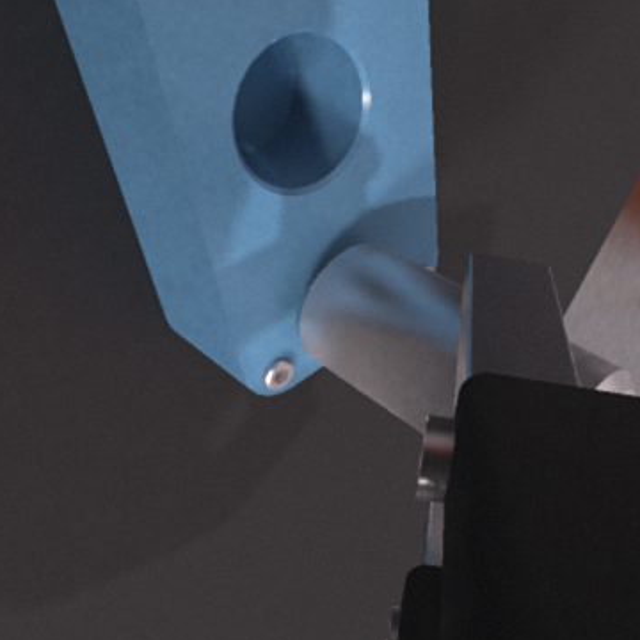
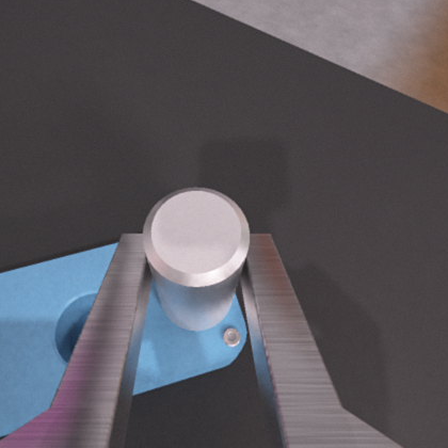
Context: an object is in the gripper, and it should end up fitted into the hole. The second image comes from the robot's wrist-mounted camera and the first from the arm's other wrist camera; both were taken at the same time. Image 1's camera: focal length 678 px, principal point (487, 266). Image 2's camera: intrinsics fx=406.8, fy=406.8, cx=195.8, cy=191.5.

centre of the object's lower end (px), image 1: (345, 299)
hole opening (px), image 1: (307, 115)
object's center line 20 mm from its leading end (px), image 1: (430, 349)
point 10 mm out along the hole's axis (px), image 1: (354, 134)
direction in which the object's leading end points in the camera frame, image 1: [-0.78, -0.38, 0.51]
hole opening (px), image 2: (91, 329)
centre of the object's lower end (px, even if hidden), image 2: (196, 295)
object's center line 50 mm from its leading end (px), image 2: (196, 233)
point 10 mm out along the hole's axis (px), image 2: (83, 323)
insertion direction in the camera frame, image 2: [0.00, 0.48, 0.88]
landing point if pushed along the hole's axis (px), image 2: (196, 296)
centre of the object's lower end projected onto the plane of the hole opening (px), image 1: (340, 296)
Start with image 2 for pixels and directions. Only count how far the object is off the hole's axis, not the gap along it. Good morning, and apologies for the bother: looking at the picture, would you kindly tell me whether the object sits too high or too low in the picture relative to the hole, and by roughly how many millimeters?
Too high, by 10 mm
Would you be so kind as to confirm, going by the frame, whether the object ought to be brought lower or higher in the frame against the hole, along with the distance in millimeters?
Lower, 10 mm
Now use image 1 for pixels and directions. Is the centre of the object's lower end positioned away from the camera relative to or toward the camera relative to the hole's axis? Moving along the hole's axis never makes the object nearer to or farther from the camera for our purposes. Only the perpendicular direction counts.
away
